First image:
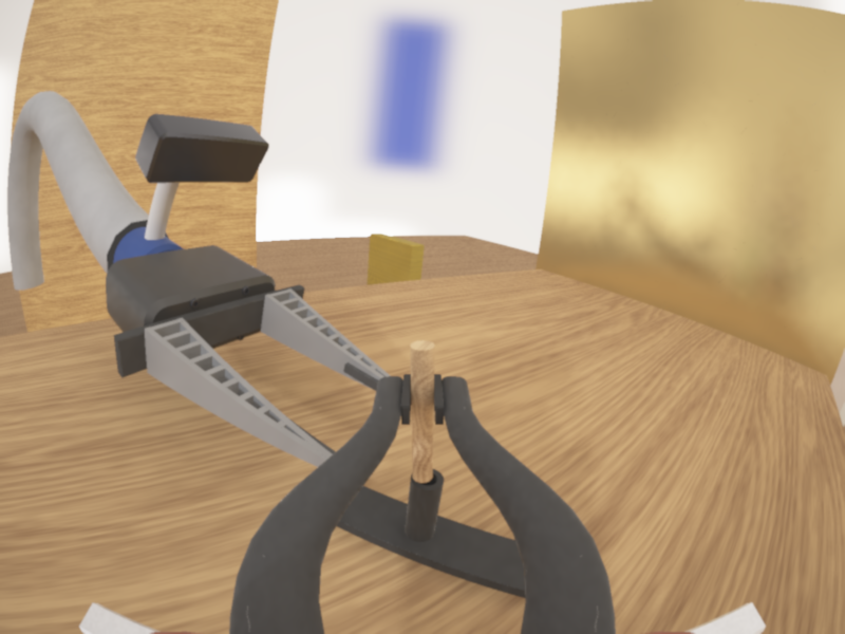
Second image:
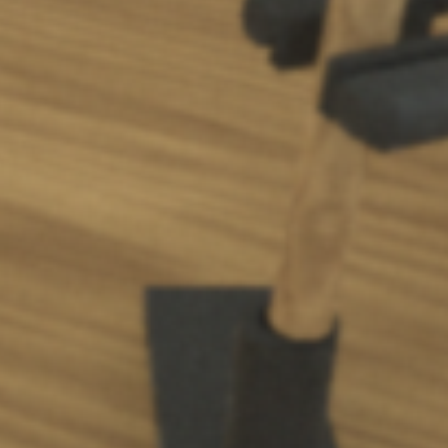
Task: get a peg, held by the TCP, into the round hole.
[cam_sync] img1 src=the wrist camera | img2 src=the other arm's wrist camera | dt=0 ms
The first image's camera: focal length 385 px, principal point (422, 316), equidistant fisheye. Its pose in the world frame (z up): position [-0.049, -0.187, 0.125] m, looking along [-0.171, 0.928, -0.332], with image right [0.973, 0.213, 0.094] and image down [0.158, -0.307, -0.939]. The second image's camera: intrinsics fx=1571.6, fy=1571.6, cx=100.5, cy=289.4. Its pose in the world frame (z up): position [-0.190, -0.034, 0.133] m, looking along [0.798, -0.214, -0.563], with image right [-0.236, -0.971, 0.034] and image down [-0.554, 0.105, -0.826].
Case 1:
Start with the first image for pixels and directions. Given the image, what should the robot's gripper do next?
Tilt the peg's back end 5.3° right, pivoting on its lower end. Shift the peg 1.8 mm right. Then slide it straight in.
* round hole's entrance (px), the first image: (427, 478)
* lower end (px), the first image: (422, 475)
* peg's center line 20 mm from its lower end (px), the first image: (422, 428)
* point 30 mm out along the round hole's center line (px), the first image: (437, 405)
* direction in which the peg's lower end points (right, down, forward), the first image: [0.00, 0.94, 0.34]
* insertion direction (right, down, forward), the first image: [-0.09, 0.94, 0.33]
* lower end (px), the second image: (300, 318)
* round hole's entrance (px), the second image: (289, 320)
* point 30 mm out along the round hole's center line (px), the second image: (320, 71)
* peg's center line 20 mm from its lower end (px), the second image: (332, 166)
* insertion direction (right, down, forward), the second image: [-0.03, 0.83, 0.56]
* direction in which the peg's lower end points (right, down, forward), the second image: [-0.08, 0.77, 0.63]
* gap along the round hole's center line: 1.3 mm
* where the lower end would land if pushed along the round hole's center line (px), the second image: (299, 328)
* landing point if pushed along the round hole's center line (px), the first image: (422, 478)
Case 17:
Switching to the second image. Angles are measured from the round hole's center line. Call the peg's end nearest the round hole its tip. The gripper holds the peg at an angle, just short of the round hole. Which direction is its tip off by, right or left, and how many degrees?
Left, 3.4 degrees
